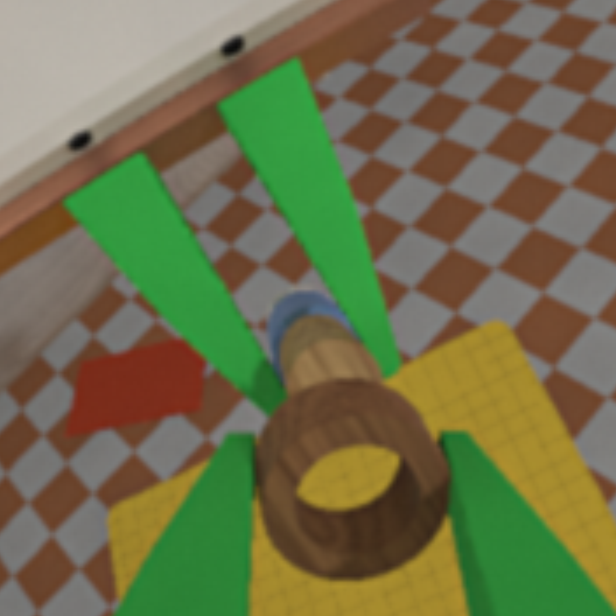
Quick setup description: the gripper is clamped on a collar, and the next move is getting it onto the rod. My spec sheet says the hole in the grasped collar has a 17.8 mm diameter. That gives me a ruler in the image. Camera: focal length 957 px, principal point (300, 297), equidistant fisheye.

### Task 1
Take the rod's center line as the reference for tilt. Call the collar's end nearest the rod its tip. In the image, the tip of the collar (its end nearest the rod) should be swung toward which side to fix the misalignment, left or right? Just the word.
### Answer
right

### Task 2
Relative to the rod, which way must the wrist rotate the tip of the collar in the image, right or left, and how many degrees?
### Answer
Right, 4 degrees

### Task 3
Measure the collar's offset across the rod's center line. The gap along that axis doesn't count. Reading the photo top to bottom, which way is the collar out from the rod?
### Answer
Toward the bottom

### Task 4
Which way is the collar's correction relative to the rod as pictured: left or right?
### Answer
Right

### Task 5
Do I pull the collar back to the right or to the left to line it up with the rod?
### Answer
right

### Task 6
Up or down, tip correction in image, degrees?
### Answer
Down 14°

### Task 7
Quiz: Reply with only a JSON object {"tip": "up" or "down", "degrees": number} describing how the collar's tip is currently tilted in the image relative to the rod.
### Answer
{"tip": "up", "degrees": 14}
